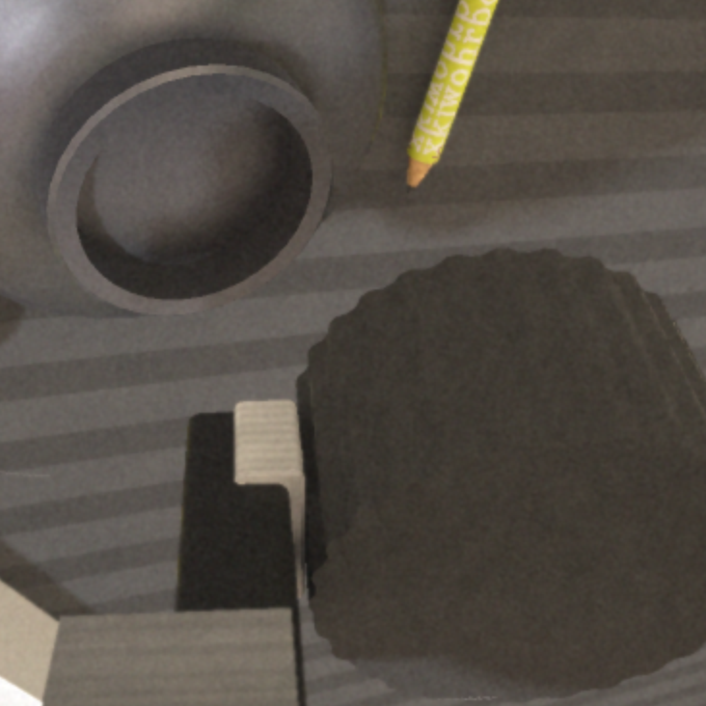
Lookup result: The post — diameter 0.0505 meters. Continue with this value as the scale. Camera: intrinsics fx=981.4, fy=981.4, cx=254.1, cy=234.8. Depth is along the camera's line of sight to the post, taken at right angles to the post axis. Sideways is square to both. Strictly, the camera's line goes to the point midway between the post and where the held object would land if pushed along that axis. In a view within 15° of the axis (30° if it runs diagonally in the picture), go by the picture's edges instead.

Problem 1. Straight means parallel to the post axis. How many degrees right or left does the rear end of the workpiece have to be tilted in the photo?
16° right.
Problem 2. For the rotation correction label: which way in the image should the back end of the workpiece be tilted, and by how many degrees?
Right, 16°
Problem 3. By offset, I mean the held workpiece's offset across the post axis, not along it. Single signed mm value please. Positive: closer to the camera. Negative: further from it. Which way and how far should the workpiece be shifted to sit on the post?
20
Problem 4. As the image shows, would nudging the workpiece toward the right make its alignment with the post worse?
Yes
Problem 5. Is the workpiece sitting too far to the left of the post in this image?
No
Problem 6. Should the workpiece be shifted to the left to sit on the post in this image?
Yes
